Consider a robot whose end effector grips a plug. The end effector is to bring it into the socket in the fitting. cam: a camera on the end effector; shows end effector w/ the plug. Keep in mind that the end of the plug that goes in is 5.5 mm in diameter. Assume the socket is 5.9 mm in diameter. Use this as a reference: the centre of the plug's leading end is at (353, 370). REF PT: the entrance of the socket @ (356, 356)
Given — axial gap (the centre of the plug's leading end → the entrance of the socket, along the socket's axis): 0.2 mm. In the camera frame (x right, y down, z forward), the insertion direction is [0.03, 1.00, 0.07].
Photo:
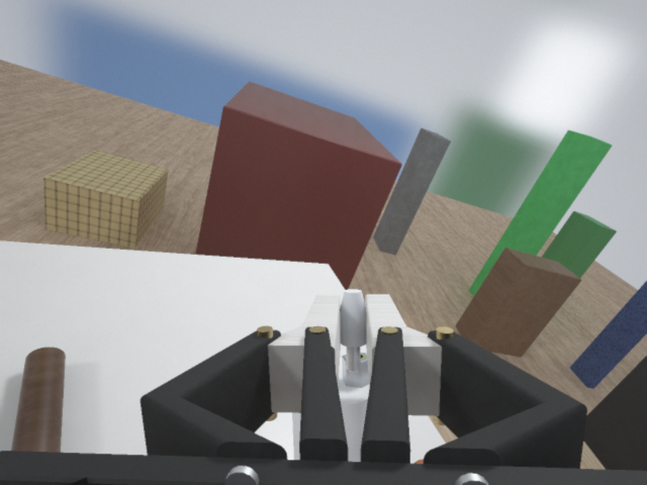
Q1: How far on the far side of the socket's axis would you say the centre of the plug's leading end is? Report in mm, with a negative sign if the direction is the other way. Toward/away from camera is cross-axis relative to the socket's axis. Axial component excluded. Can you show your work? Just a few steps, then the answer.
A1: Leading end at (353, 370), socket at (356, 356)
Gap along the axis ≈ 0.2 mm
Pushed straight in, it lands at (353, 370)
Its miss has a component of 14.3 px towards the camera
Scale that way ≈ 0.95 px/mm
Offset = 14.3 / 0.95 = 15.1 mm
=> -15.1
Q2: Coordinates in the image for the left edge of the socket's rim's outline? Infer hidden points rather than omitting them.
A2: (349, 356)
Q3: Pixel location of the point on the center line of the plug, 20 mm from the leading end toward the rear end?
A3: (353, 319)
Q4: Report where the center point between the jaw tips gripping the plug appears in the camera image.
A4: (353, 319)
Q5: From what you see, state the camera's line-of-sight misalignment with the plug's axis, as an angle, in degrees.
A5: 67
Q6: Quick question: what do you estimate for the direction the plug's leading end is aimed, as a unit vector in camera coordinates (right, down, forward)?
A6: [0.02, 1.00, 0.08]
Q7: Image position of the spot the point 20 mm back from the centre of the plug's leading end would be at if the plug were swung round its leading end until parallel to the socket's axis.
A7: (352, 319)
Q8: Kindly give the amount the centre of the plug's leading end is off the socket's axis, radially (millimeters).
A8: 15.0
